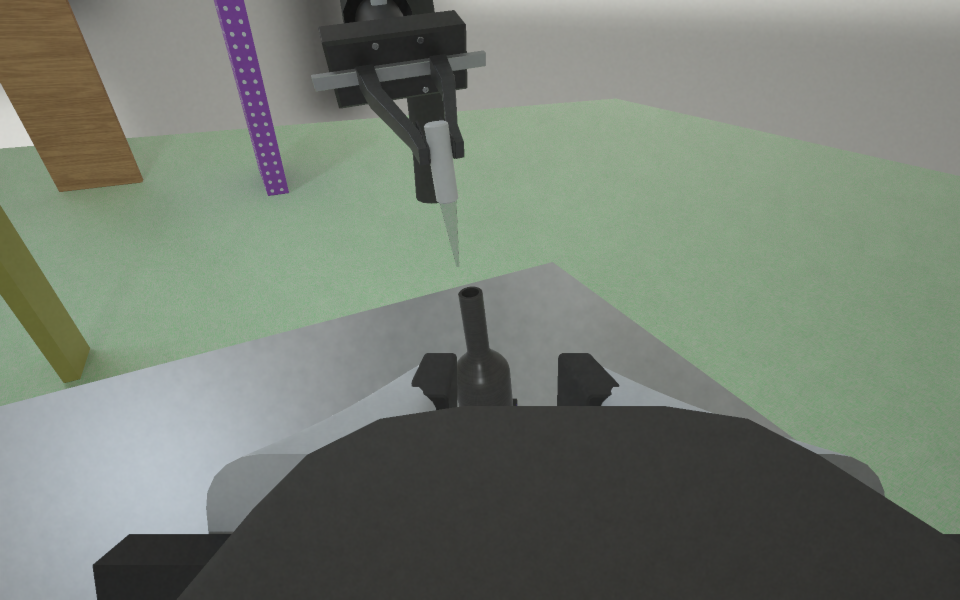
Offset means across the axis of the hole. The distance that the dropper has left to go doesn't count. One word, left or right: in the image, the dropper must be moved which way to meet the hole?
right

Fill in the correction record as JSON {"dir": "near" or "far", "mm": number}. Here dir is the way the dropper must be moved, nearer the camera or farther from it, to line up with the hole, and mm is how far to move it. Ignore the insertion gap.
{"dir": "near", "mm": 20.0}

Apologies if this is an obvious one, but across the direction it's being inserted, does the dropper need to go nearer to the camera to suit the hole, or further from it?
nearer
